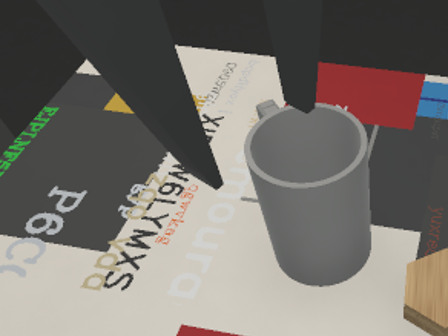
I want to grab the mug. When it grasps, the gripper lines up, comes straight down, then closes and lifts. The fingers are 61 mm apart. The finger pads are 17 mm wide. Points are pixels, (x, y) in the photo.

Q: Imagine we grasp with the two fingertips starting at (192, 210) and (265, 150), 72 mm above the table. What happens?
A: A finger hits the mug on the way in.
